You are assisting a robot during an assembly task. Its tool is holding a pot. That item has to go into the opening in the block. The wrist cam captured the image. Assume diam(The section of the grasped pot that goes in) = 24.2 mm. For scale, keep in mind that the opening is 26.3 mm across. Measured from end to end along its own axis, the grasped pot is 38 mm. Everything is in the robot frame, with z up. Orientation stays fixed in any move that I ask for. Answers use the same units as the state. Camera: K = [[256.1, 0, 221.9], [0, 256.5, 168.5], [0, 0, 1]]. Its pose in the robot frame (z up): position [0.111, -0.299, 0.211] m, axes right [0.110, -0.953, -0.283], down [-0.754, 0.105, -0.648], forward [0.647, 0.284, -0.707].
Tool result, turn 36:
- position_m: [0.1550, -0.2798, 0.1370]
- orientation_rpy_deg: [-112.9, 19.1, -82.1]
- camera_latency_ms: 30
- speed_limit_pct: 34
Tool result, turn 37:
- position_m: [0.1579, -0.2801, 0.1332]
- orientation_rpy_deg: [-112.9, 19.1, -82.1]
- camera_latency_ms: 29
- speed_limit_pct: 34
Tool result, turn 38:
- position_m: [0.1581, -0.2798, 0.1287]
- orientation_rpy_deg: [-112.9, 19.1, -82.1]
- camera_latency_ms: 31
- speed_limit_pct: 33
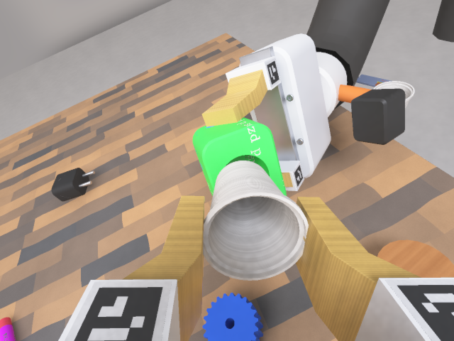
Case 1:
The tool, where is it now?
[0.1581, -0.2798, 0.1287]
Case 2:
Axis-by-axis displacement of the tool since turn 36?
[0.0031, 0.0000, -0.0083]
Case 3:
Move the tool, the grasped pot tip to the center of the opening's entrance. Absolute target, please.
[0.1680, -0.2787, 0.1200]
